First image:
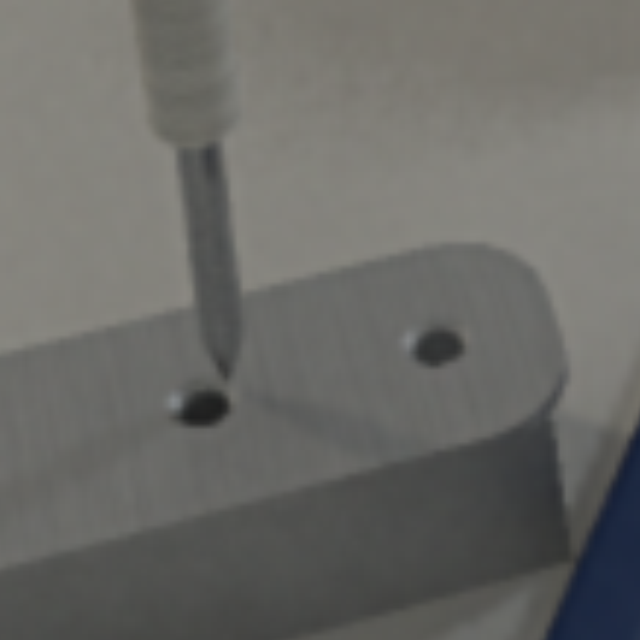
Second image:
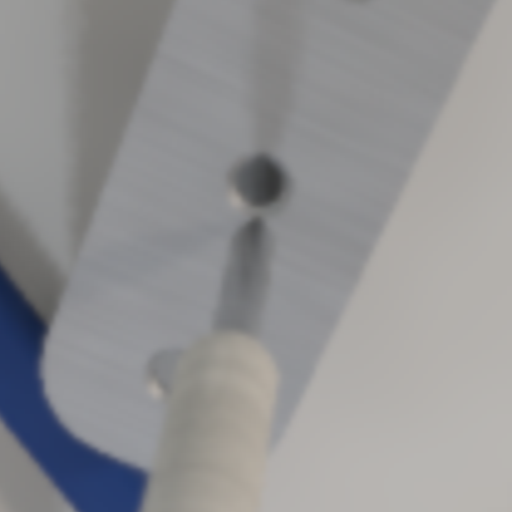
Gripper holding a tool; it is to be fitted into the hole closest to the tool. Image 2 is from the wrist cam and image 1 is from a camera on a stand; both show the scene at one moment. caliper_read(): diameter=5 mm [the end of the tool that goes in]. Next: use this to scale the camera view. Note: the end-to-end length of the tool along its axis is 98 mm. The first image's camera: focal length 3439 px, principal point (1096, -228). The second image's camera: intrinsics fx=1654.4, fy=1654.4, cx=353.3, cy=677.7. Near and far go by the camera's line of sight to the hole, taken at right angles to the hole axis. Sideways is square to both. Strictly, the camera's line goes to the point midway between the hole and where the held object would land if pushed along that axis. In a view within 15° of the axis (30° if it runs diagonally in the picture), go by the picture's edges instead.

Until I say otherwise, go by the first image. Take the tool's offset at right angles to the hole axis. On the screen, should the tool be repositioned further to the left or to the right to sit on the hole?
It should be repositioned further to the left.

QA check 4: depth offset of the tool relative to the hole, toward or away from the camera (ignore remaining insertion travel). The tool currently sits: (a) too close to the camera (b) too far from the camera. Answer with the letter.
b

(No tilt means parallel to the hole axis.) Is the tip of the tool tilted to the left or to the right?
The tip is tilted to the left.

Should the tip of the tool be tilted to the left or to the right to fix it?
The tip should be tilted to the right.
